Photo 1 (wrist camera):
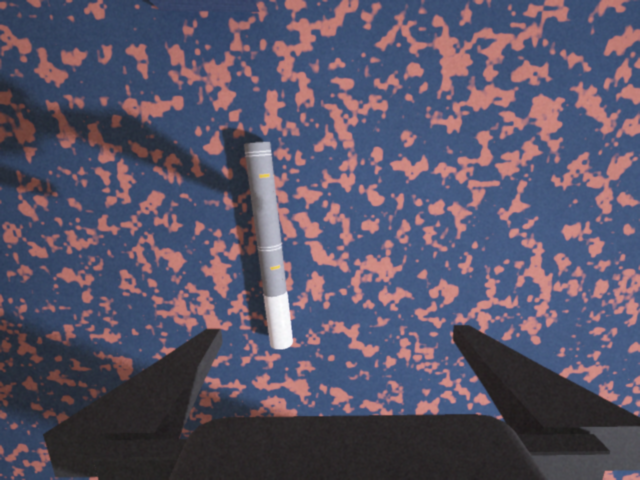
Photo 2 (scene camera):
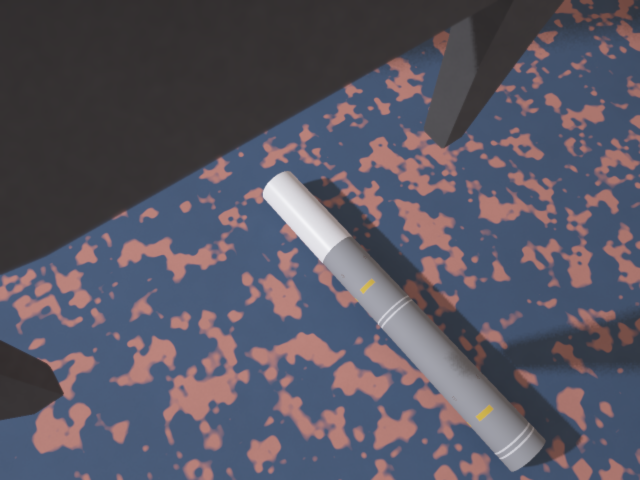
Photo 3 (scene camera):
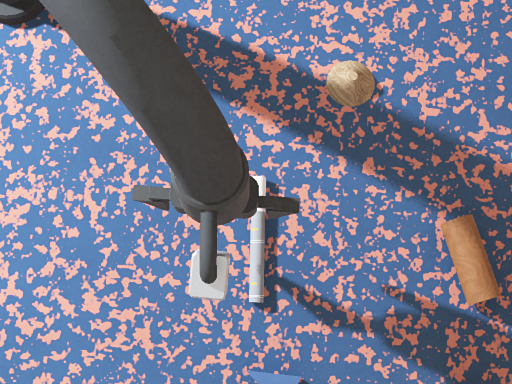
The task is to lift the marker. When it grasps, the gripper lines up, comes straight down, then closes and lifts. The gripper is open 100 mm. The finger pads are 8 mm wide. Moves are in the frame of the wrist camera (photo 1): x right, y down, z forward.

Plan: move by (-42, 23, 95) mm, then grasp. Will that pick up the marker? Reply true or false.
true

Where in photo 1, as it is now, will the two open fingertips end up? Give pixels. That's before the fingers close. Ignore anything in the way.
(202, 328) and (341, 326)

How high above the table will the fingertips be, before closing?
8 mm
